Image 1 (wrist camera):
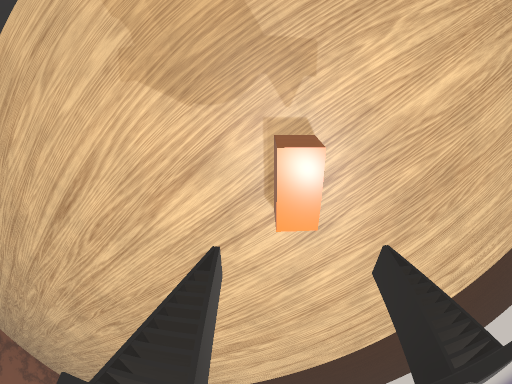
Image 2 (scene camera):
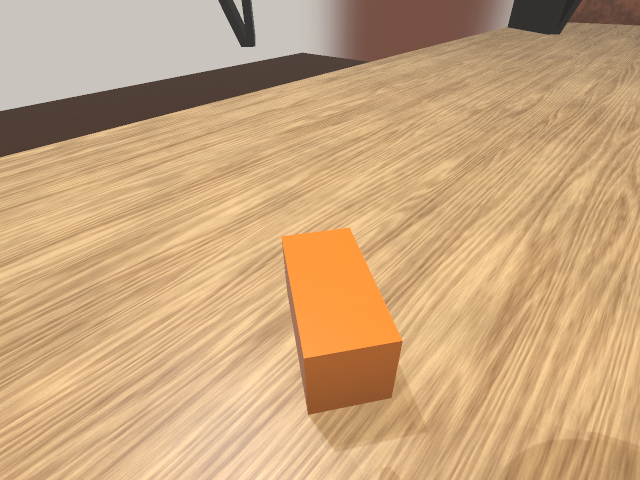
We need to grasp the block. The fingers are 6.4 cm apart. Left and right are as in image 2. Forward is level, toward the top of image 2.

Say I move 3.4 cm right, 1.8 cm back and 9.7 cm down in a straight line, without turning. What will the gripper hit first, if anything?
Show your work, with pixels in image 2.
Path of the gripper's tip: [396, 35] to [471, 358]
Height above the table: 12.2 cm to 2.5 cm
After 9.4 cm, a finger hits the block at [374, 346].
Answer: The block
